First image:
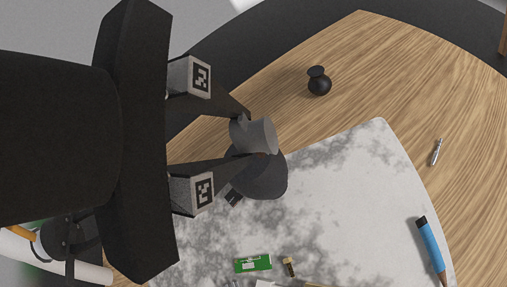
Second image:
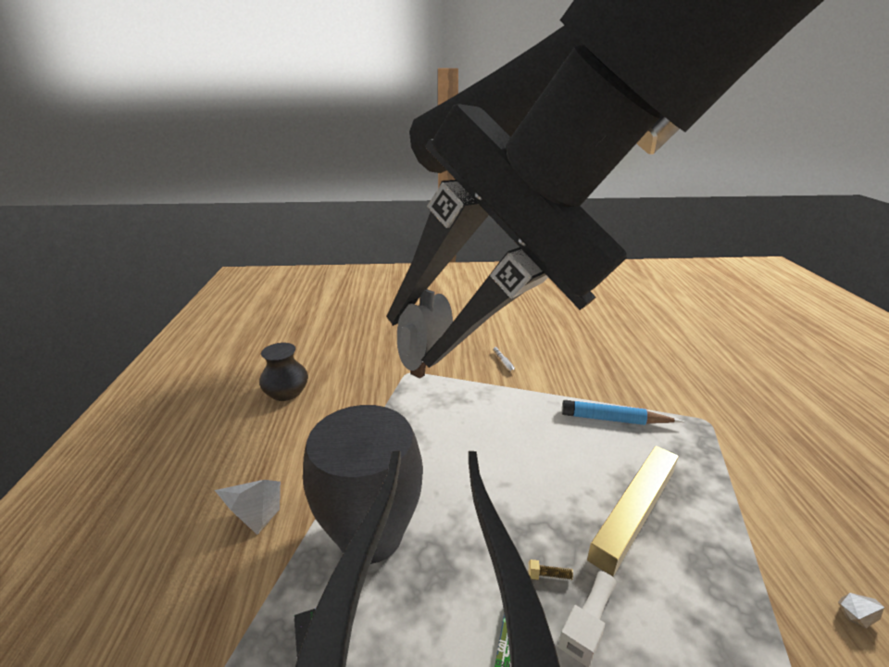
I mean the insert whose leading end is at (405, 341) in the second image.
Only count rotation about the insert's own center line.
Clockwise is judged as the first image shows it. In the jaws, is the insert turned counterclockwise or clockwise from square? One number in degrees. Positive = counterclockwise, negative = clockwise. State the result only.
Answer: -31
